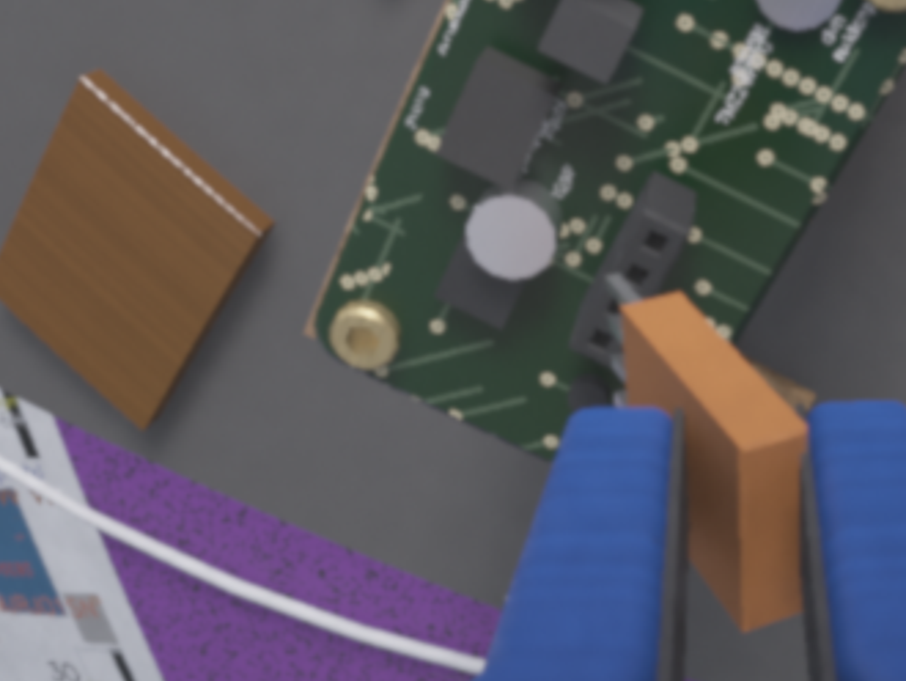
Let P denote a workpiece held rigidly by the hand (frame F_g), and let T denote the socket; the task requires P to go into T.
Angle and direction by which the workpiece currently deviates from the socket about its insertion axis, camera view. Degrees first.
30° counterclockwise

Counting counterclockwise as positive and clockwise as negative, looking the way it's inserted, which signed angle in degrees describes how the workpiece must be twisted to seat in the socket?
-30°

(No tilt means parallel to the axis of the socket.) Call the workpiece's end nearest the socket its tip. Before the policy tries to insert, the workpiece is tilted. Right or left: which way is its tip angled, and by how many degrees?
Left, 27 degrees
